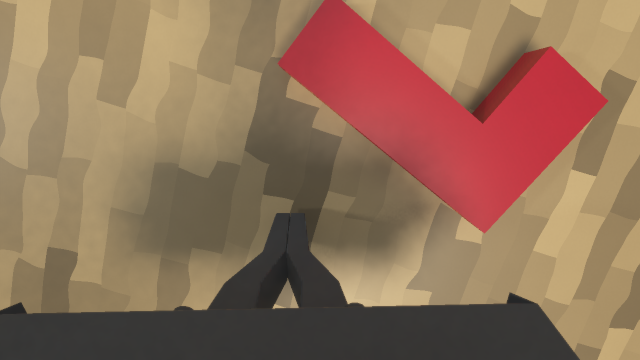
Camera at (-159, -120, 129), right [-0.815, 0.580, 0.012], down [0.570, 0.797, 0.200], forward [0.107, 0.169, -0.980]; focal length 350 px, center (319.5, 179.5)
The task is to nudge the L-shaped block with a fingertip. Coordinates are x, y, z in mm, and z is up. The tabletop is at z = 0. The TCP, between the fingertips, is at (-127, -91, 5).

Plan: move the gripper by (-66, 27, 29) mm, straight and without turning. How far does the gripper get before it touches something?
All the way
